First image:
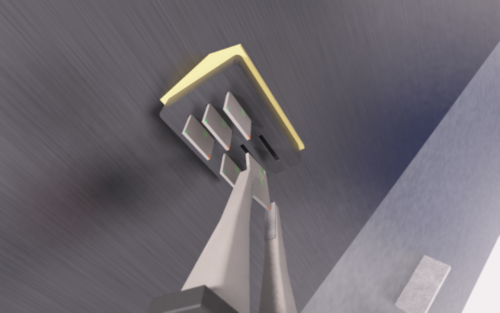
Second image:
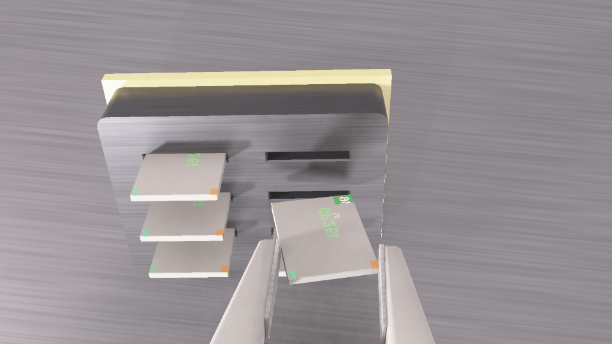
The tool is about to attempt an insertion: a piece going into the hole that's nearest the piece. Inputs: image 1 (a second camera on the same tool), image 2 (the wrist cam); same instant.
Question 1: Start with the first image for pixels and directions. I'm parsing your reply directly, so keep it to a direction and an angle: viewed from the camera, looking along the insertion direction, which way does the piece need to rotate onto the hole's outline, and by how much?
counterclockwise 2°
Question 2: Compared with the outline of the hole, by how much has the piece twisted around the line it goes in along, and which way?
Clockwise, 2°.
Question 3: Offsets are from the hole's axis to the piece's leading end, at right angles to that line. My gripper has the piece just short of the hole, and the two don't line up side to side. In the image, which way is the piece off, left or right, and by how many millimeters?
Right, 4 mm
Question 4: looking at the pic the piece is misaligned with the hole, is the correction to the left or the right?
to the left
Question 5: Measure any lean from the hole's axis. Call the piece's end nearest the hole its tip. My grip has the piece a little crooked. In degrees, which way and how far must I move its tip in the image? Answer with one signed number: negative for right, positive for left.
-6°
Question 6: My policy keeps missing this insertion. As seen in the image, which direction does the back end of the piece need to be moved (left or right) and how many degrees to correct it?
Left, 6 degrees
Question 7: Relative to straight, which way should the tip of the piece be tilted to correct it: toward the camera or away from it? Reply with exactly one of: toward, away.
away
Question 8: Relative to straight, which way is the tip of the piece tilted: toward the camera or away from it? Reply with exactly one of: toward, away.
toward
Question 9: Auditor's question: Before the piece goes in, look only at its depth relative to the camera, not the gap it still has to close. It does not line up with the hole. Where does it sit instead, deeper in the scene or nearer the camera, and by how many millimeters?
Nearer the camera, 2 mm
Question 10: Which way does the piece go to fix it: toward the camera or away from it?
Away from the camera, 2 mm.
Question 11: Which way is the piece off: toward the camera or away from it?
Toward the camera, 2 mm.
